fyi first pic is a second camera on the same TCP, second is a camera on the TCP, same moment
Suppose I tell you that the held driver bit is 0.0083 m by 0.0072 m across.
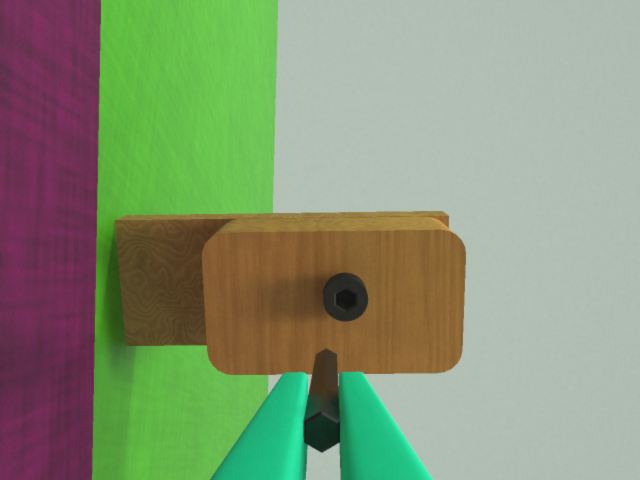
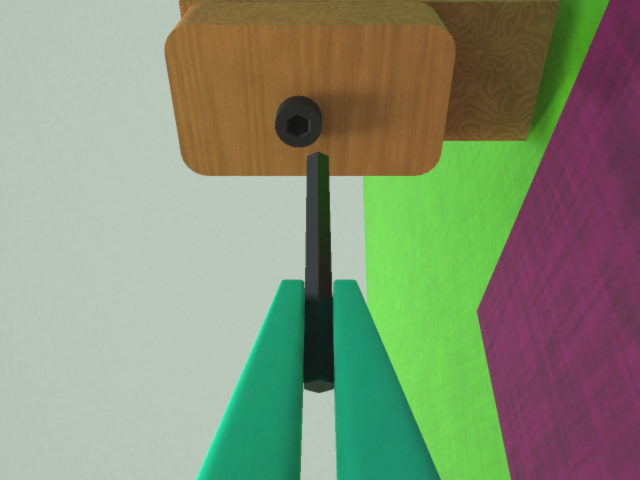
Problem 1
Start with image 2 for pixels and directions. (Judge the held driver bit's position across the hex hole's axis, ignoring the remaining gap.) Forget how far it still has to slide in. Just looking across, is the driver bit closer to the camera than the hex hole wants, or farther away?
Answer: closer
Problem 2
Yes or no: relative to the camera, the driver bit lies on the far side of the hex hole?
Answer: No
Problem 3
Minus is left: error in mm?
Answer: 7.5 mm
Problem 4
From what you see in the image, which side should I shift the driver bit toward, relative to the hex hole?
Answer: The left
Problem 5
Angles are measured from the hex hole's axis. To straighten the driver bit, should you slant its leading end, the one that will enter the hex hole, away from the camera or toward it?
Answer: away
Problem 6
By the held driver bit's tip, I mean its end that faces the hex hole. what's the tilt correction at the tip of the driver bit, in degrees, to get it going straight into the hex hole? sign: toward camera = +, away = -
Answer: -14°
